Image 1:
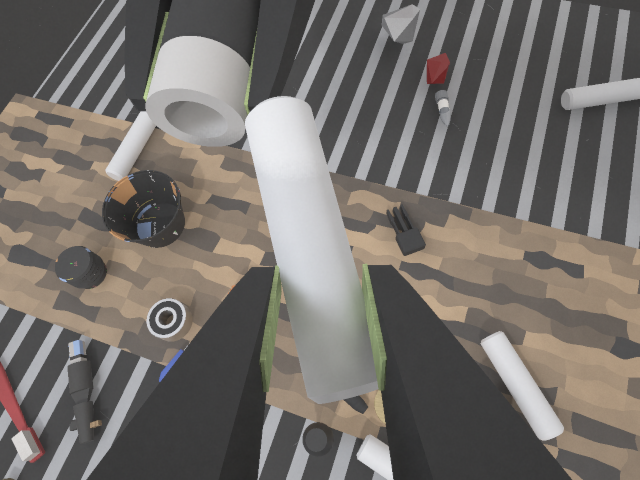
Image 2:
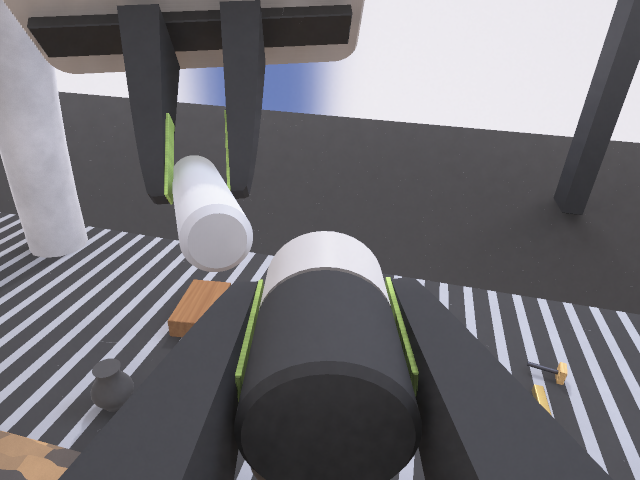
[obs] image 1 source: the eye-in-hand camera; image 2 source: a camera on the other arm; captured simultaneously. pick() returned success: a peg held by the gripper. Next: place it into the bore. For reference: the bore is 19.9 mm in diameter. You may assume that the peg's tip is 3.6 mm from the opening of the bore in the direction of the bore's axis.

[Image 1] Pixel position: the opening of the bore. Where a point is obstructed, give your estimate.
[196, 120]
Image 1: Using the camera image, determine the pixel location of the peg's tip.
[277, 113]
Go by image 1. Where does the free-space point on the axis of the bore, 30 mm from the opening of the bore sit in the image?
[178, 206]
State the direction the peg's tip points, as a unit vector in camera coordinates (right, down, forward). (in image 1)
[-0.24, -0.93, 0.27]
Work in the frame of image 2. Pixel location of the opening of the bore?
[324, 284]
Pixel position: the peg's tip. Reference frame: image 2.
[218, 241]
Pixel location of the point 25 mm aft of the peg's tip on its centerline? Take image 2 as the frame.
[208, 214]
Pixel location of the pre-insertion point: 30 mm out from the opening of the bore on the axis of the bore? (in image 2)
[323, 237]
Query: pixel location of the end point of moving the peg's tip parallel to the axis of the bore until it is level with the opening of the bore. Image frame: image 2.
[215, 247]
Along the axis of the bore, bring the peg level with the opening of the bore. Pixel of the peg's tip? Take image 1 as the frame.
[278, 102]
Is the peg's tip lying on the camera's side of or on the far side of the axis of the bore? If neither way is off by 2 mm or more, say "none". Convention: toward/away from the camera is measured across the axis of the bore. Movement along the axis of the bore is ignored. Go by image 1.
Camera's side
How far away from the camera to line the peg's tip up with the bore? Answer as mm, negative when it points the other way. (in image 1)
+19.6
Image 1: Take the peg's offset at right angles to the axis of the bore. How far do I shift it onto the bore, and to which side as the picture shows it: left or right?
23.1 mm to the left
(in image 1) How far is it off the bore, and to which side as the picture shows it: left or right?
23.1 mm to the right
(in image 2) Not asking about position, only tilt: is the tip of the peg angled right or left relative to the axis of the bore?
Right
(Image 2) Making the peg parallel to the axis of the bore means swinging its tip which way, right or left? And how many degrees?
18° left
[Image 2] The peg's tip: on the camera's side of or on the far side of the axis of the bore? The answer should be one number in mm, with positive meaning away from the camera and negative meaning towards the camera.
-4.3
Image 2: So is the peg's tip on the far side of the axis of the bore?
No
